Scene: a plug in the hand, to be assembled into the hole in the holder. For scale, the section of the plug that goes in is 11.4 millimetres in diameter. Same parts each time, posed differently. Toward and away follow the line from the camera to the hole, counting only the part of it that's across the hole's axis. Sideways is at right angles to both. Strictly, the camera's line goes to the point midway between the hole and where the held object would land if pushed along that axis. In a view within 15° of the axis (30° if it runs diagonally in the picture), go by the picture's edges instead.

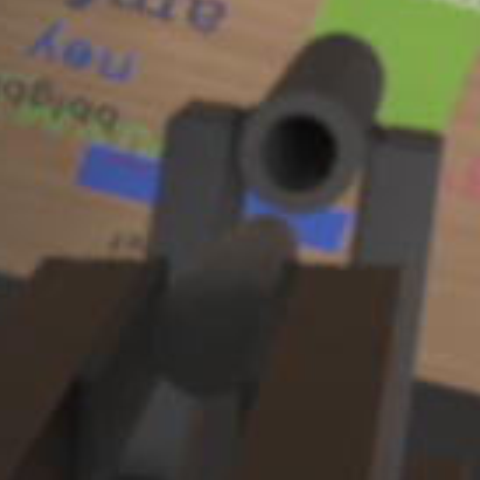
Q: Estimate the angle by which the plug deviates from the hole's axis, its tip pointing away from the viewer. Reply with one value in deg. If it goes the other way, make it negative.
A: 9
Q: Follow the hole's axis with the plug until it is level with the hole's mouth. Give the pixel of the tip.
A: (298, 178)
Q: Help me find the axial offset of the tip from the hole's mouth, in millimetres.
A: 29.7 mm

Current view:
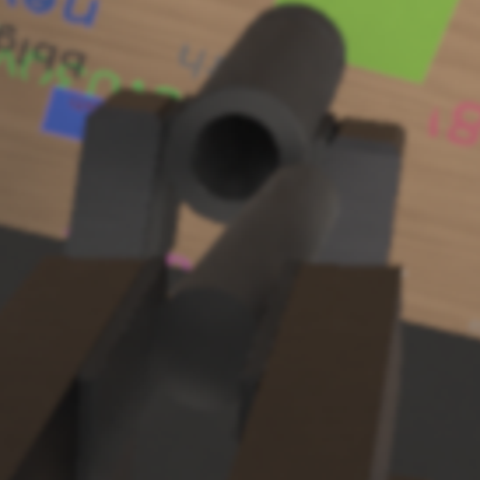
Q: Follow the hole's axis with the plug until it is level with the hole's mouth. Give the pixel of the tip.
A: (309, 182)
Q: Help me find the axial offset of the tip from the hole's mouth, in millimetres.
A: 6.2 mm

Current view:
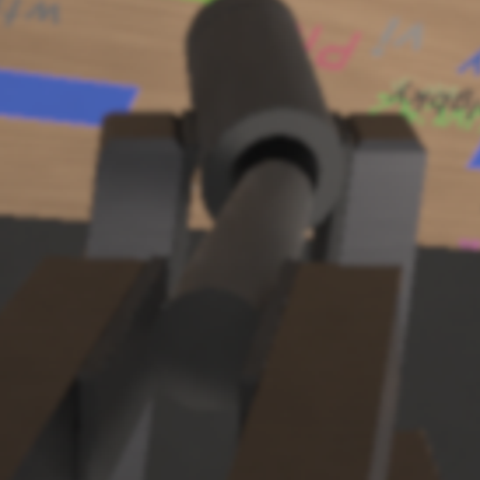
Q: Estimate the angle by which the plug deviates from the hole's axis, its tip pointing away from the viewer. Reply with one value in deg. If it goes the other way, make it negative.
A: 10
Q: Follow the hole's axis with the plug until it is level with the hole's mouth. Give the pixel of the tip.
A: (272, 188)
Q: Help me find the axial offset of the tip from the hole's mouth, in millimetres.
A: 2.6 mm

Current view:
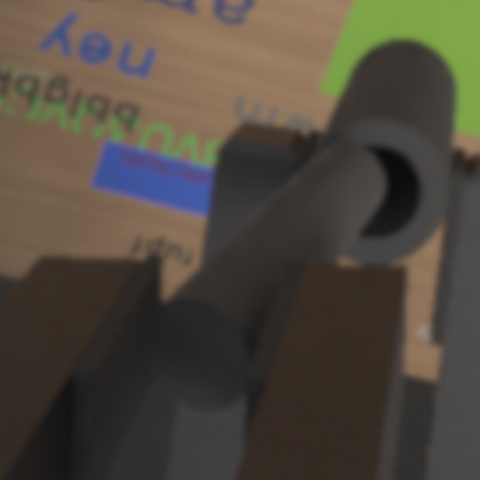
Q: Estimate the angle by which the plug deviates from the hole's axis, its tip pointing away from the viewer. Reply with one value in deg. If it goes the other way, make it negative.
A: -15
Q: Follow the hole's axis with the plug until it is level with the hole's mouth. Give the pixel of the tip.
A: (352, 171)
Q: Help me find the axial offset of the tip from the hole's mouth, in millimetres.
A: 2.5 mm

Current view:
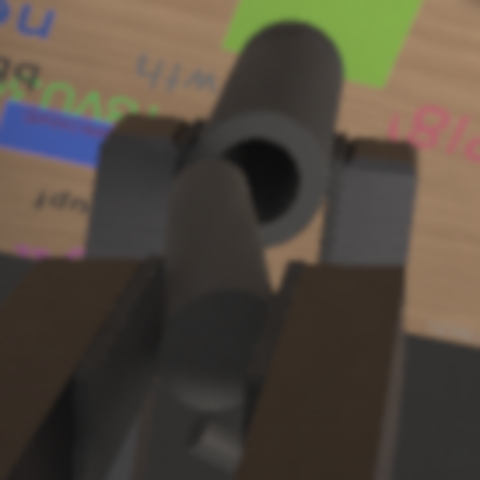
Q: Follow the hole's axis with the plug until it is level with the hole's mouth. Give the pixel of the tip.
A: (216, 175)
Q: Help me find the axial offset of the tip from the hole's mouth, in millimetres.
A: 6.8 mm

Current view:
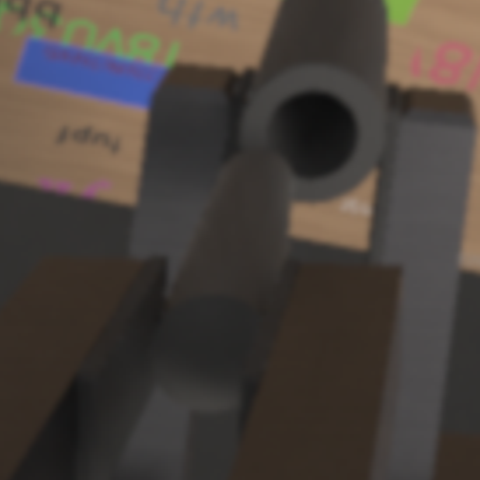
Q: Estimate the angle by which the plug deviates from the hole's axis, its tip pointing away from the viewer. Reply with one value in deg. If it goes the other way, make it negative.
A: 0
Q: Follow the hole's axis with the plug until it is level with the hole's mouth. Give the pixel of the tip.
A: (257, 179)
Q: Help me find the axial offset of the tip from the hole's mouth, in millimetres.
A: 1.5 mm

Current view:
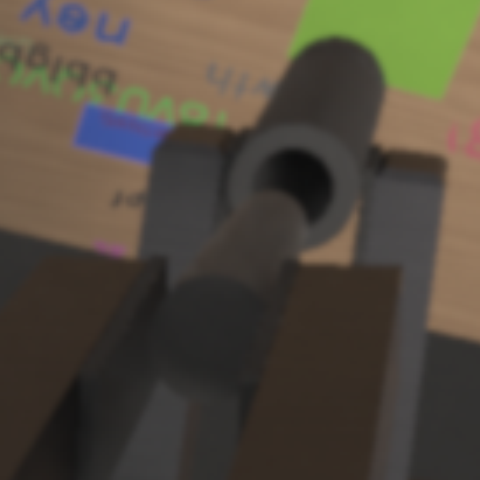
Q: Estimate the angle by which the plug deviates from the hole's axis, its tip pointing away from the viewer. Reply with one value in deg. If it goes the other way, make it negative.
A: 8
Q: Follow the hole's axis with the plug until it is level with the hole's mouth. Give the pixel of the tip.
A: (292, 173)
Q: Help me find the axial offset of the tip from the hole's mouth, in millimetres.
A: 18.6 mm
